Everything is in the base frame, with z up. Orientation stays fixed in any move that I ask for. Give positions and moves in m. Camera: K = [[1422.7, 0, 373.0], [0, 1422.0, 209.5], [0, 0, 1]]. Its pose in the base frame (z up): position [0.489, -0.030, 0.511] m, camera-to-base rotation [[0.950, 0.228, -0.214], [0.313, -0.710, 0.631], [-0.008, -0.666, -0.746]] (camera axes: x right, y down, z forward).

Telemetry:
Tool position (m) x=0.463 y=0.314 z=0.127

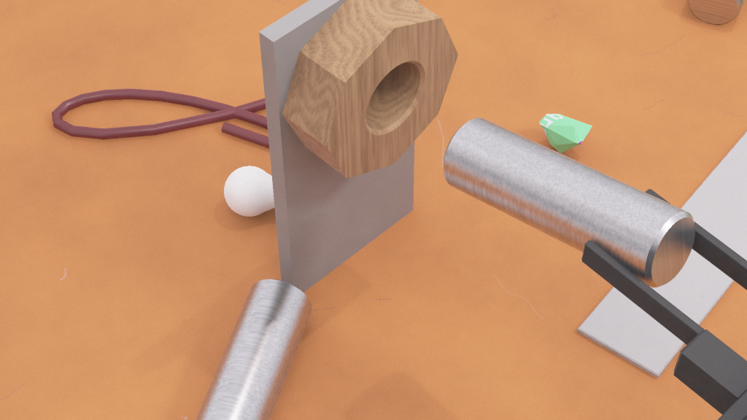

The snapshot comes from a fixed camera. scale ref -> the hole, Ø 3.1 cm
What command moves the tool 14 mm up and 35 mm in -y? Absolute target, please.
x=0.463 y=0.279 z=0.141
